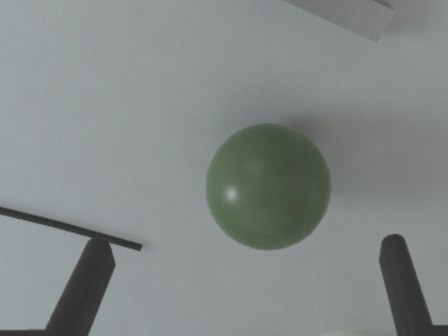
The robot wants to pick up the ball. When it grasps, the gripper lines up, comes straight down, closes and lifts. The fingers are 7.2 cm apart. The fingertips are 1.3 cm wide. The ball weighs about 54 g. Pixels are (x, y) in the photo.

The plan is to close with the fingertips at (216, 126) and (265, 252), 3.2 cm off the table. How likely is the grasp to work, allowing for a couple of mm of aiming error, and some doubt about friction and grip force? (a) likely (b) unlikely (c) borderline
a
